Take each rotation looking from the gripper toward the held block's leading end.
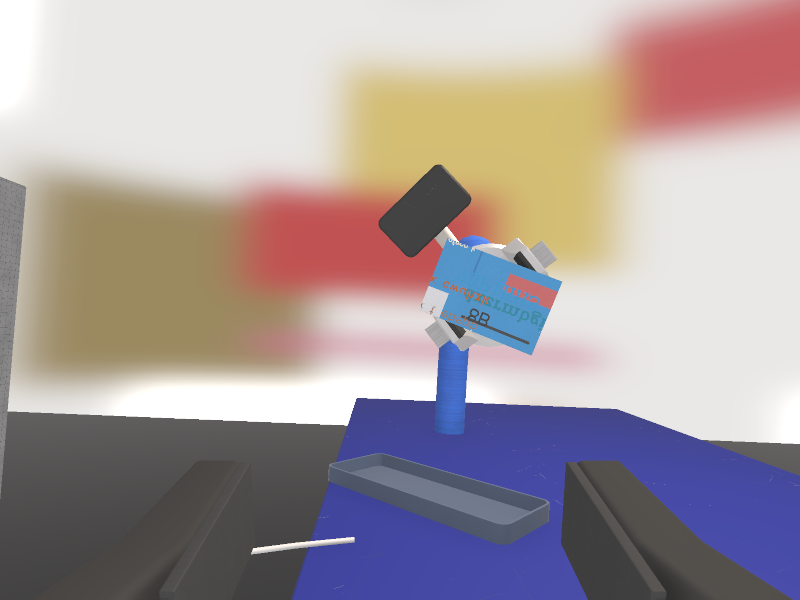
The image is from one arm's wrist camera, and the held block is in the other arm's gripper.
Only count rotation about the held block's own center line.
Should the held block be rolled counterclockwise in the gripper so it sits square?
yes

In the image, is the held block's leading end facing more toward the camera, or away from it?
toward
